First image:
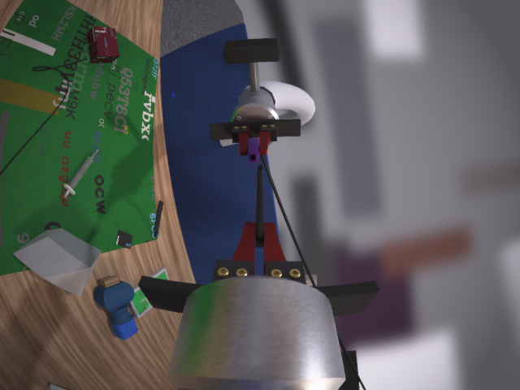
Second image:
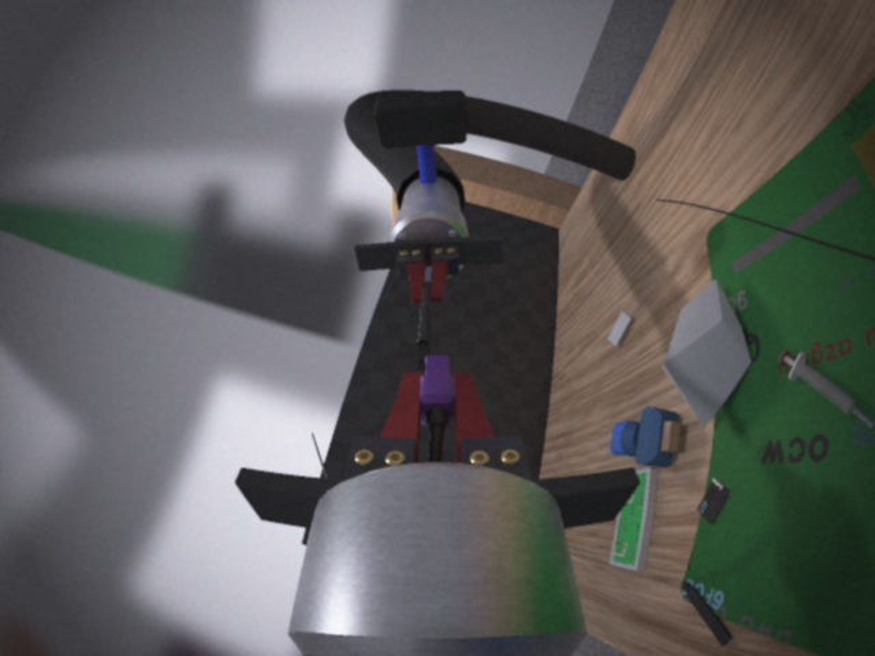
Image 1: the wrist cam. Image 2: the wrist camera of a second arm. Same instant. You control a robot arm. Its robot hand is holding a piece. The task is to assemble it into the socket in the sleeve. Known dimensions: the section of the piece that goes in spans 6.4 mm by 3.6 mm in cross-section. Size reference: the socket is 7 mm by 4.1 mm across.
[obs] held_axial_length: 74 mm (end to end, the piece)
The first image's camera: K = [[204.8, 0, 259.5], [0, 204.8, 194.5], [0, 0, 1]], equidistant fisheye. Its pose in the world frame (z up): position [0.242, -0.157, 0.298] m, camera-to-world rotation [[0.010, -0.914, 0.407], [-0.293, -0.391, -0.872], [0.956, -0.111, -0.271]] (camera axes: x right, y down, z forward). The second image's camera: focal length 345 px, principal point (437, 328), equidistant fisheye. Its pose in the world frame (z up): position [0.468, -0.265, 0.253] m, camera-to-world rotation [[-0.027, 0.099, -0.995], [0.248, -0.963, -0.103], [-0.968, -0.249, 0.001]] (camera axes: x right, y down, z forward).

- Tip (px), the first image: (260, 167)
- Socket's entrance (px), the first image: (253, 157)
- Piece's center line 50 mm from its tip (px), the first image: (259, 211)
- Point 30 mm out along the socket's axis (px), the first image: (251, 178)
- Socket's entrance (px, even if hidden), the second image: (437, 367)
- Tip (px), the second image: (422, 364)
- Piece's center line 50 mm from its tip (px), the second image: (426, 308)
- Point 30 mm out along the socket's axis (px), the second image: (437, 327)
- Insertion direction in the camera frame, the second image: [0.00, 0.51, -0.86]
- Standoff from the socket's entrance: 9 mm
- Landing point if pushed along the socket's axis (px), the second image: (422, 377)
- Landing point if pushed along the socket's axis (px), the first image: (260, 162)
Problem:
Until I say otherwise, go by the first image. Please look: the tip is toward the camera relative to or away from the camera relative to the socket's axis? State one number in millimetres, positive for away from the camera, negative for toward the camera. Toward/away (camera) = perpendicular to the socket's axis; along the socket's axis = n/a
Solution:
4
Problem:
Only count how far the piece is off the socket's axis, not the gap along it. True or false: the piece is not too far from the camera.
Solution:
False
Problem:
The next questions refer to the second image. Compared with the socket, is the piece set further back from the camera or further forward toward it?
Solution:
Further back
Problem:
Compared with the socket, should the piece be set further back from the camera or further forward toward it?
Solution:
Further forward
